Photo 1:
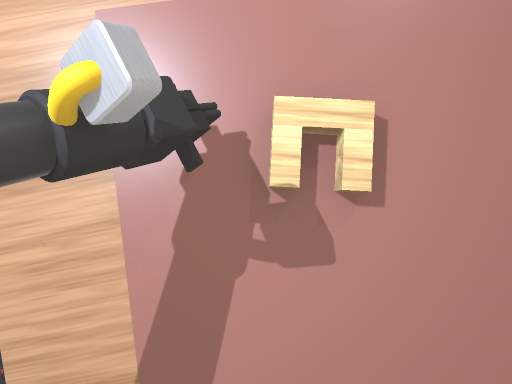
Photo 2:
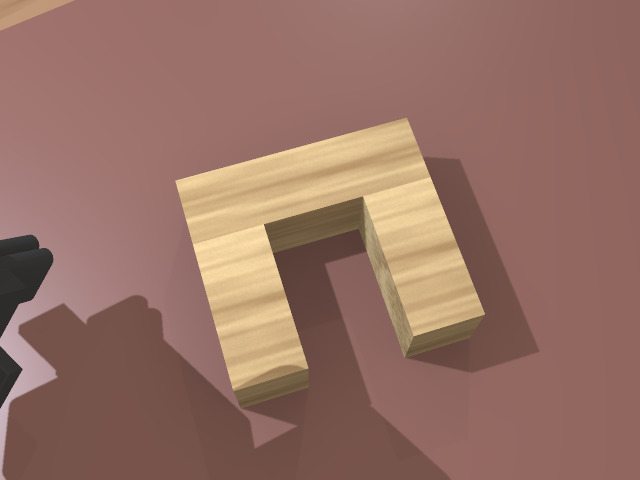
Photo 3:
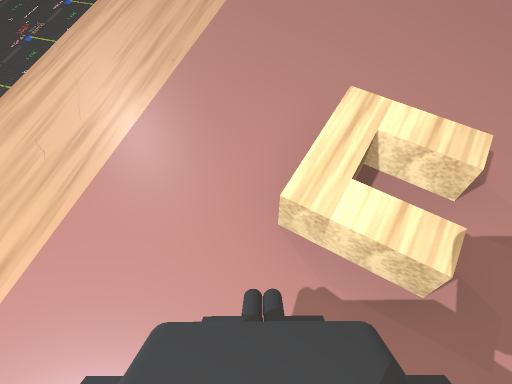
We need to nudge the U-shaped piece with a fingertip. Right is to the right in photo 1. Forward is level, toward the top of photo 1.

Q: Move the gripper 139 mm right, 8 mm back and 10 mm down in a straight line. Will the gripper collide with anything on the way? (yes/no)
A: yes
